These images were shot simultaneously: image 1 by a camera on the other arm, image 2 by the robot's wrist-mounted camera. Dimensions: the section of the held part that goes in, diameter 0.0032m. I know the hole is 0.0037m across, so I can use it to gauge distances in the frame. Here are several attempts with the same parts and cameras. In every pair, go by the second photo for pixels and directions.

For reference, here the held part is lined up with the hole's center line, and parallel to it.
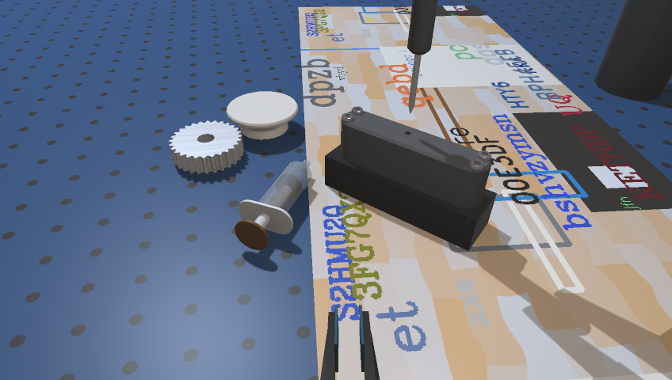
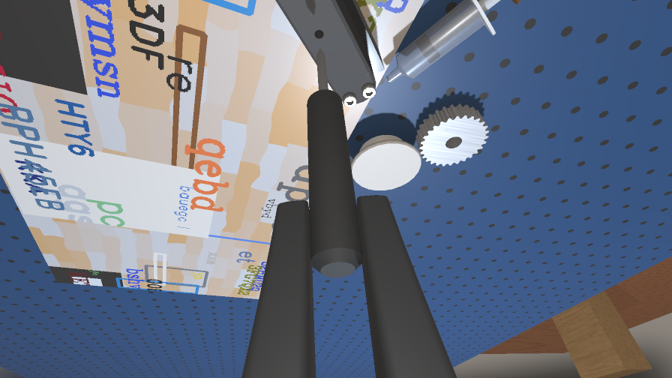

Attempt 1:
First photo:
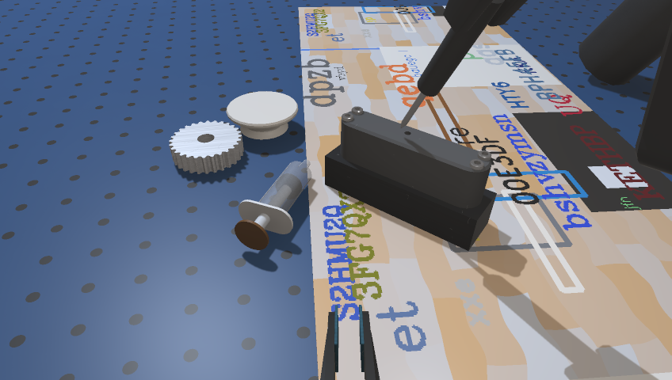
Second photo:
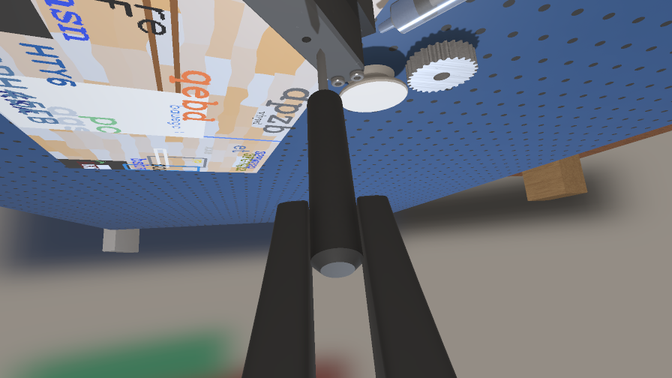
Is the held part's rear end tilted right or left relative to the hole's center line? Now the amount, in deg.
left, 0.4°

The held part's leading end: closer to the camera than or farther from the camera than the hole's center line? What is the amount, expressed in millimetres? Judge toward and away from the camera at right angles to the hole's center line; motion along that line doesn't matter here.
closer, 0.1 mm

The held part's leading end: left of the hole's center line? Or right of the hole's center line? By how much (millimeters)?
right, 5.1 mm

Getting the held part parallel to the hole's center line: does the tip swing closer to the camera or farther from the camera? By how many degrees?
closer, 28.6°
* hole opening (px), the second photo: (306, 39)
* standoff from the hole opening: 4.5 mm

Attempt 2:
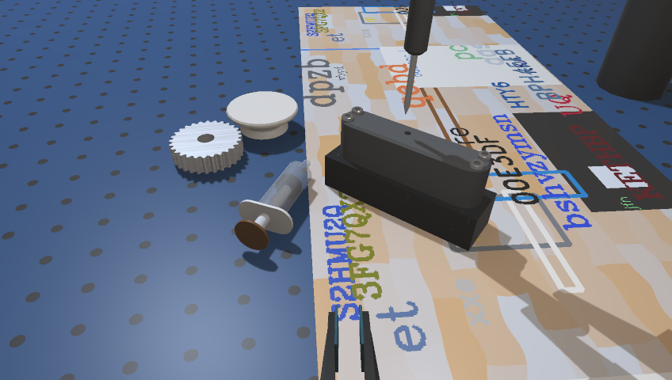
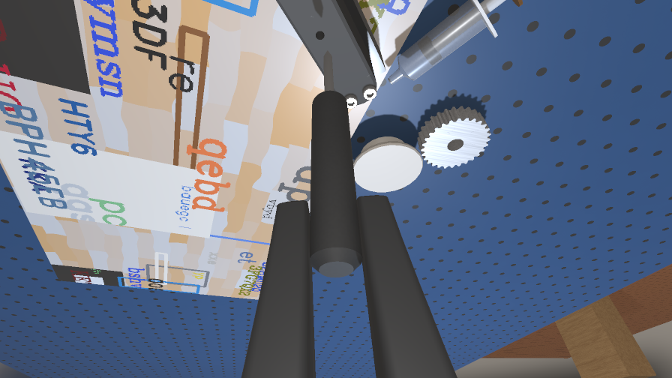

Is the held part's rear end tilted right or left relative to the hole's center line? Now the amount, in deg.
left, 1.2°

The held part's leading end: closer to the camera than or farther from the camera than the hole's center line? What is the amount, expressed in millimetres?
farther, 0.7 mm

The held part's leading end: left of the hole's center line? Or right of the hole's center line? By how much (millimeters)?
right, 2.5 mm

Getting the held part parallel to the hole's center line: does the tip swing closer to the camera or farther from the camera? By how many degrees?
closer, 0.5°
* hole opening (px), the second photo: (320, 35)
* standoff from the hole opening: 11.8 mm

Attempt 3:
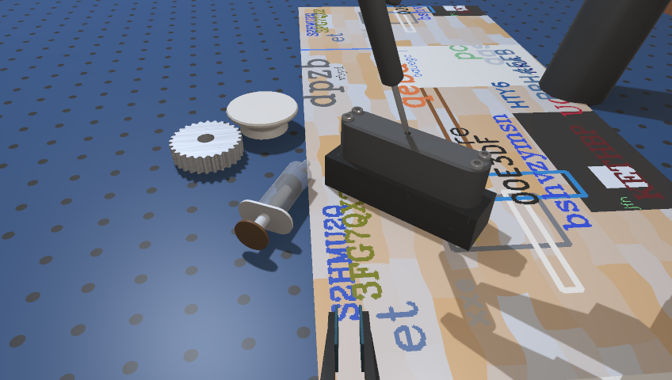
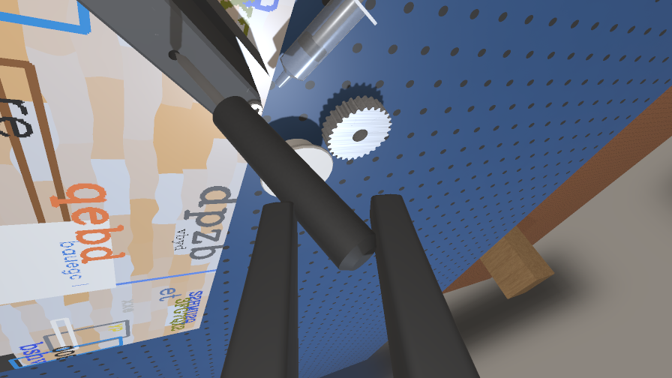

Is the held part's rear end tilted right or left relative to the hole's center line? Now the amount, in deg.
right, 19.9°

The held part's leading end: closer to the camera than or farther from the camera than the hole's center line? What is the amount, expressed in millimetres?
closer, 0.9 mm

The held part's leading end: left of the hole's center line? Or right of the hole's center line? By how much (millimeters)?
right, 0.5 mm
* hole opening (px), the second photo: (174, 55)
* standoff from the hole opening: 0.2 mm
